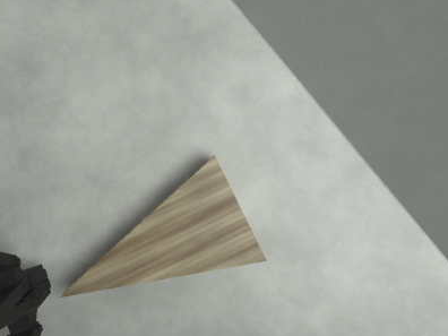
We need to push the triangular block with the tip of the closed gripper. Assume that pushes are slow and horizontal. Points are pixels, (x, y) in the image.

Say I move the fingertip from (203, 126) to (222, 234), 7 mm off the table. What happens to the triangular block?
It slides, and turns clockwise by about 45° (seen from above).

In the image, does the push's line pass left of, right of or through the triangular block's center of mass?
Right of it

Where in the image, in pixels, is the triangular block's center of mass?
(180, 234)

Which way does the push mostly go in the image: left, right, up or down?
down
